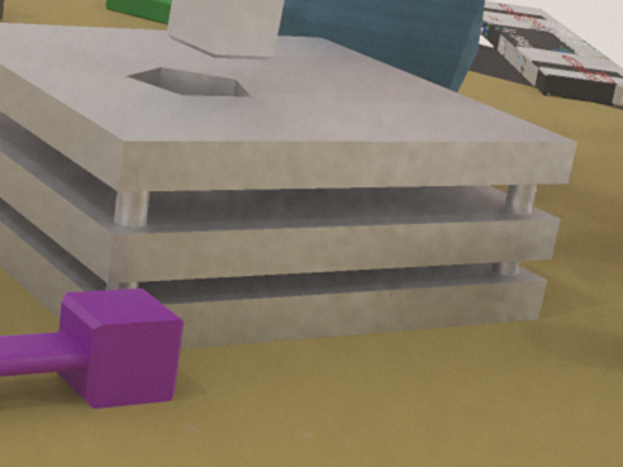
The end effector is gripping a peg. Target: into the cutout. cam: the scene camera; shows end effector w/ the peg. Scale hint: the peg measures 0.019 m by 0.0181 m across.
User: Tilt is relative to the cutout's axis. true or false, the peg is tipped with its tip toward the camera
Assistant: false
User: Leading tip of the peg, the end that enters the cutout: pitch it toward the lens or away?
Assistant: Toward the lens
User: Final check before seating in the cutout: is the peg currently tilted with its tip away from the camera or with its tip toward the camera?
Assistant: It is tilted with its tip 5° away from the camera.
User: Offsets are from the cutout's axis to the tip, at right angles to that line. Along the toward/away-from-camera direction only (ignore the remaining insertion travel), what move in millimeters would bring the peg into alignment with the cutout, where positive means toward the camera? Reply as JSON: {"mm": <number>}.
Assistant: {"mm": 3}
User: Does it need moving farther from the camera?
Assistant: No.
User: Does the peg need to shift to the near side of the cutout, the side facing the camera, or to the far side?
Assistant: near
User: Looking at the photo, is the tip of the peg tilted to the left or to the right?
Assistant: To the left.
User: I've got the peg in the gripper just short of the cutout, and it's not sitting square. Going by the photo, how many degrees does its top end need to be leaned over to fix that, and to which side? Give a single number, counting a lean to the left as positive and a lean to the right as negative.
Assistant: 2°
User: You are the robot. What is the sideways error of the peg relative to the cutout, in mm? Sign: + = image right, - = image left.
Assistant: +4 mm
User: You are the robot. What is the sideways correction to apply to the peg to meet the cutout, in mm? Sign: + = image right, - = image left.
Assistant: -4 mm
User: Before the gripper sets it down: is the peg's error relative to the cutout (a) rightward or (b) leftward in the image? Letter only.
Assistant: a
